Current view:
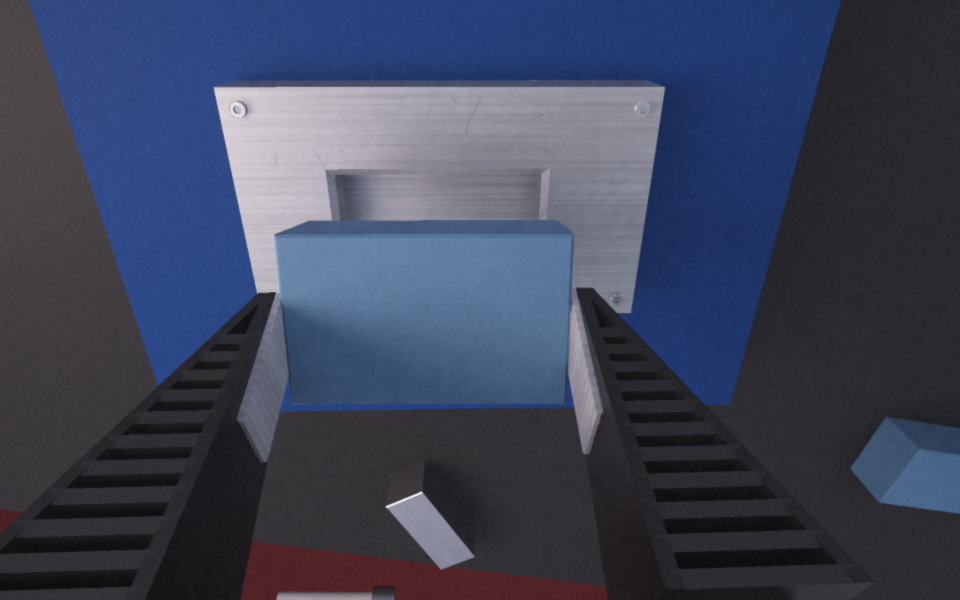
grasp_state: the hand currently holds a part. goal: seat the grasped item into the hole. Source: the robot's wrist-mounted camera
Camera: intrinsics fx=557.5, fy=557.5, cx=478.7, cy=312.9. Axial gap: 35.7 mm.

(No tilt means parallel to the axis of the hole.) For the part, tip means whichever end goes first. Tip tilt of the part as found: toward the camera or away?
As found, the tip is tilted 12° away from the camera.
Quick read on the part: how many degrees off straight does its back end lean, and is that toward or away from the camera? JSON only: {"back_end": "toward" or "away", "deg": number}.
{"back_end": "toward", "deg": 12}
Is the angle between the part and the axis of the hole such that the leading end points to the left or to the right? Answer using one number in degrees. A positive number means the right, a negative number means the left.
3
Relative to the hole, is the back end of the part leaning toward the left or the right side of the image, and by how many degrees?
Toward the left side, 3 degrees
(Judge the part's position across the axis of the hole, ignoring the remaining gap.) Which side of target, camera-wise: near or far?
Far.
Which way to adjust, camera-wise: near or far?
Near.
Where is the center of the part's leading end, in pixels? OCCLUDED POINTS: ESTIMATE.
(435, 293)
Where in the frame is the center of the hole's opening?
(440, 237)
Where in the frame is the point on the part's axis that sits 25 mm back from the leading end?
(426, 323)
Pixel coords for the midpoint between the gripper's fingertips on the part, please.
(429, 313)
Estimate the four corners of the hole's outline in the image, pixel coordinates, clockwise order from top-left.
(333, 176), (542, 175), (535, 291), (347, 293)
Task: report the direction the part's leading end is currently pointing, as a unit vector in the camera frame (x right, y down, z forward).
[0.00, -0.28, 0.96]
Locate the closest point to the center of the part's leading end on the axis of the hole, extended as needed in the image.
(435, 289)
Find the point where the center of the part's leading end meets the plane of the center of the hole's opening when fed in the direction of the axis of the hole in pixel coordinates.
(440, 241)
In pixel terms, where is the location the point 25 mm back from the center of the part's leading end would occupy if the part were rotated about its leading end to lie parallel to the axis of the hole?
(430, 347)
